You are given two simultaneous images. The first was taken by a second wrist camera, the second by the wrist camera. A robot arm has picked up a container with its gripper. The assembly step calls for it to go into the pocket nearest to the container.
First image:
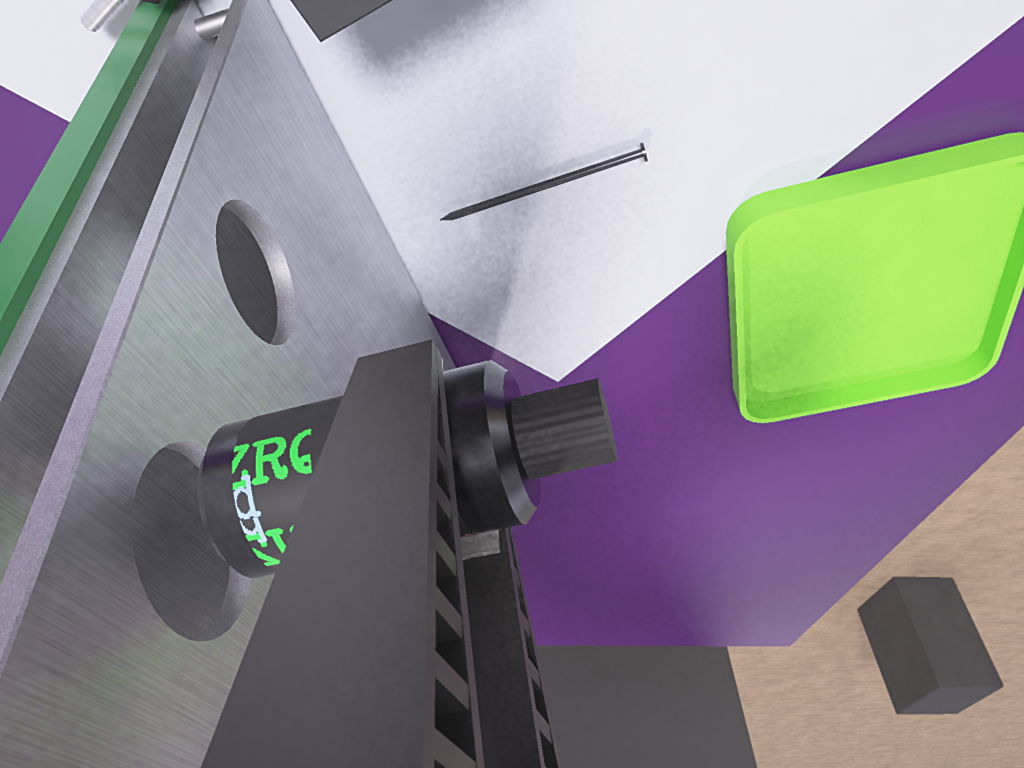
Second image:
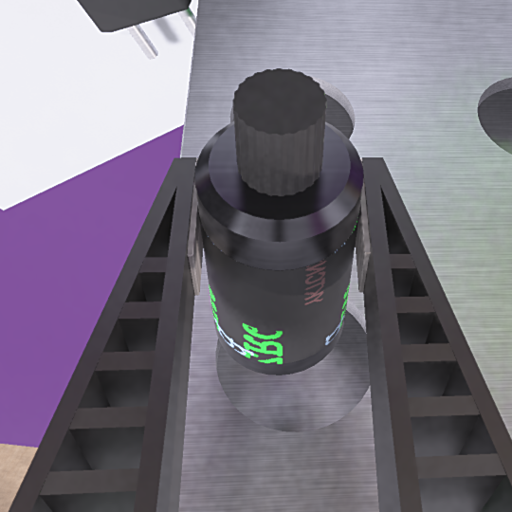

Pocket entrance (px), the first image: (199, 538)
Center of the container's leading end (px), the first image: (236, 501)
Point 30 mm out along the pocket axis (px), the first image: (385, 498)
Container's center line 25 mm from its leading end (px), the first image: (393, 466)
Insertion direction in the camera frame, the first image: [-0.96, 0.23, 0.17]
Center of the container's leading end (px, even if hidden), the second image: (280, 318)
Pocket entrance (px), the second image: (296, 351)
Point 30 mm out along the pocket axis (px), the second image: (299, 265)
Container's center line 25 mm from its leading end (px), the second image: (280, 241)
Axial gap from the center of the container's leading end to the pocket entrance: 7.5 mm
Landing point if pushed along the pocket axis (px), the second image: (279, 338)
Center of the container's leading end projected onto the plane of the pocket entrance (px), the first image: (191, 511)
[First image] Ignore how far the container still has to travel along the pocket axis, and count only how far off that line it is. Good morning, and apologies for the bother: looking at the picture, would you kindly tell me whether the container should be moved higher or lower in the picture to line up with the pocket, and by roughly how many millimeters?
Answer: Lower, by 4.1 mm
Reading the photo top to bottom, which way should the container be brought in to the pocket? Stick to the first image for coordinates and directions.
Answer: Toward the bottom
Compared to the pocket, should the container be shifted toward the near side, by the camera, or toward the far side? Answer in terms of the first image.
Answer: Toward the far side, 0.8 mm.
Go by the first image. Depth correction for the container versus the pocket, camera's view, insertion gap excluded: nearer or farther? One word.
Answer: farther
